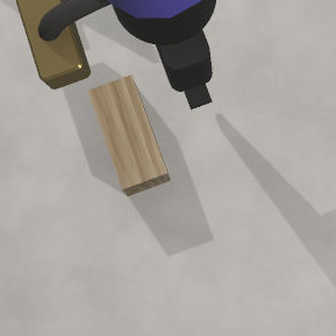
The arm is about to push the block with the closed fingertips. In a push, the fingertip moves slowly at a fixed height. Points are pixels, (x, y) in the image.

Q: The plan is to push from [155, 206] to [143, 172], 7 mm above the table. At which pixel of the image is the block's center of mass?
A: [129, 136]

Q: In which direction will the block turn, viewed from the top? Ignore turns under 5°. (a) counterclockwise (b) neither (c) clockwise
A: b
